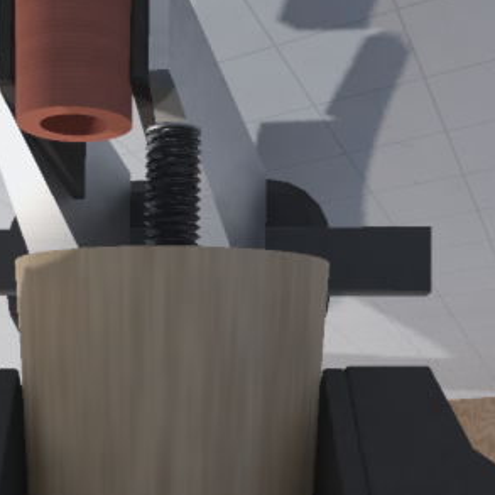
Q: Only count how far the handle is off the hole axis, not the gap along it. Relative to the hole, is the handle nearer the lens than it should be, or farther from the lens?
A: Nearer
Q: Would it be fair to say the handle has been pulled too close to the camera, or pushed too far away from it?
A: pulled
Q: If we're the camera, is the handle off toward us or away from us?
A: toward us
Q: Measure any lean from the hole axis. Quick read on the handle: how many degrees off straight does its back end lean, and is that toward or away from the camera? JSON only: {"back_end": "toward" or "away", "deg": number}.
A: {"back_end": "away", "deg": 2}
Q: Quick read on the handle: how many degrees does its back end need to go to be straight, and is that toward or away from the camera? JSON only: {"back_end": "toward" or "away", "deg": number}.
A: {"back_end": "toward", "deg": 2}
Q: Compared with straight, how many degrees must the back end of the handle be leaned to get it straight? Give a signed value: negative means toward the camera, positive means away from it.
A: -2°
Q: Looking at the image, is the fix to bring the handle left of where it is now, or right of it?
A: The fix is to bring it left.
